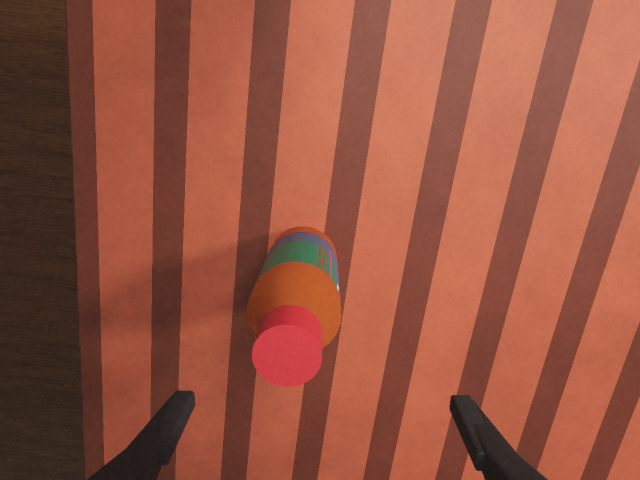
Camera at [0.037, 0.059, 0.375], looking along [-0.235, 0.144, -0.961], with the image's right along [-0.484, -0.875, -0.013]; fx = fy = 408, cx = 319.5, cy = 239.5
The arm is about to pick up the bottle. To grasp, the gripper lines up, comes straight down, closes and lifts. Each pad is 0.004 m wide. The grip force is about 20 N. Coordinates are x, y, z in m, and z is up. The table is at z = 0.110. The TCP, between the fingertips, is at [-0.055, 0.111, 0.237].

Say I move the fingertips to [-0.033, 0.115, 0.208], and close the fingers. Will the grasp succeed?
Yes
